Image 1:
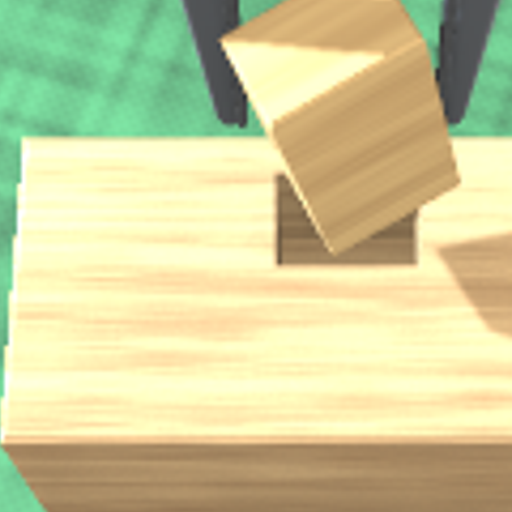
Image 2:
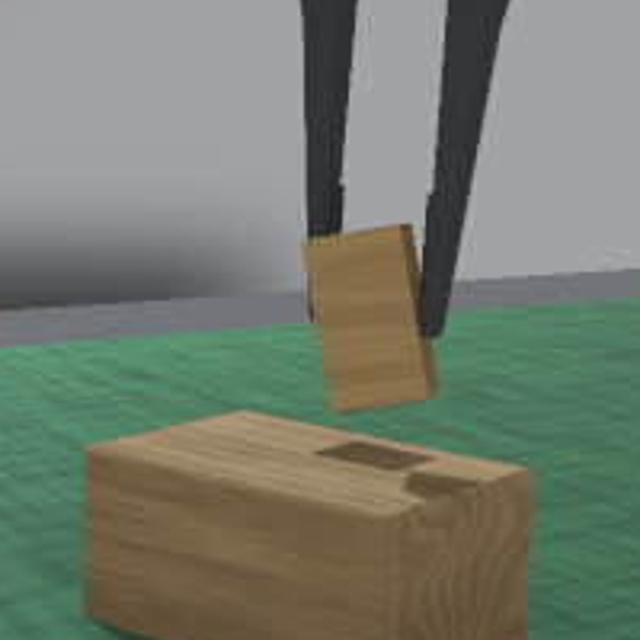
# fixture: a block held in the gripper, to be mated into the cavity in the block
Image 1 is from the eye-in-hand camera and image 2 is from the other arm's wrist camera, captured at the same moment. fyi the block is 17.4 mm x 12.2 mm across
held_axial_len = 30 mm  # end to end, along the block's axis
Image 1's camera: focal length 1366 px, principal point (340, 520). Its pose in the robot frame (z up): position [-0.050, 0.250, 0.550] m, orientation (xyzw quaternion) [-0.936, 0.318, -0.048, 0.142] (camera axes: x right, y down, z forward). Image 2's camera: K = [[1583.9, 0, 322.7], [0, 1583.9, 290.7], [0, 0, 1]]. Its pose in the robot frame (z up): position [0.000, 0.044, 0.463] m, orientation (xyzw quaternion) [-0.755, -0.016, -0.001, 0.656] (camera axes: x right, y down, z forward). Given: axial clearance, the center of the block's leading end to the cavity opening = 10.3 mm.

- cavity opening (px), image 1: (348, 218)
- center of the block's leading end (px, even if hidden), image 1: (374, 182)
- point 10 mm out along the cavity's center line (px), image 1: (349, 176)
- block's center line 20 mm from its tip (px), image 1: (340, 93)
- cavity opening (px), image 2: (374, 455)
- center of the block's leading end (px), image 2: (386, 402)
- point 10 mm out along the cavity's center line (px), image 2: (375, 400)
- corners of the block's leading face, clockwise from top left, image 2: (333, 414), (347, 403), (437, 391), (427, 401)
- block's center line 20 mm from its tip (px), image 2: (367, 290)
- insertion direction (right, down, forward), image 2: [-0.02, 0.99, 0.14]
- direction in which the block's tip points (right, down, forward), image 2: [0.17, 0.98, 0.05]
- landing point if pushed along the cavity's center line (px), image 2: (384, 459)
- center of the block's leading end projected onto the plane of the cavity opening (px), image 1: (372, 226)

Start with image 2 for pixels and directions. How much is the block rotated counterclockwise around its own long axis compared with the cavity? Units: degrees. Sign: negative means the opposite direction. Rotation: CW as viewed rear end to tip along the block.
26

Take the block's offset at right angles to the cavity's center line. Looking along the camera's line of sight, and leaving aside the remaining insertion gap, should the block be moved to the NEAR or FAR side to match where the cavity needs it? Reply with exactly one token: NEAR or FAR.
FAR

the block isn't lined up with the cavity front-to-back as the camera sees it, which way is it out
forward, toward the camera

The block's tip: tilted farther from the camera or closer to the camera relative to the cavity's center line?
closer

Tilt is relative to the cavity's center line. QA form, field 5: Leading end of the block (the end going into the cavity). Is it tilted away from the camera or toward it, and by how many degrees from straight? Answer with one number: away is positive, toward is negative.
-5°

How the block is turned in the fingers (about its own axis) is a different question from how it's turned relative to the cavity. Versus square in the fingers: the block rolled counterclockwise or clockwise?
counterclockwise

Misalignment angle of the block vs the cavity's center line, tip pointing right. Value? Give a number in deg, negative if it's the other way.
11

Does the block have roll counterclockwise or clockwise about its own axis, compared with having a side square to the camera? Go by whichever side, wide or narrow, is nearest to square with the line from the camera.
clockwise

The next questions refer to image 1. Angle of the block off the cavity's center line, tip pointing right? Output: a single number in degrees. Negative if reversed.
12
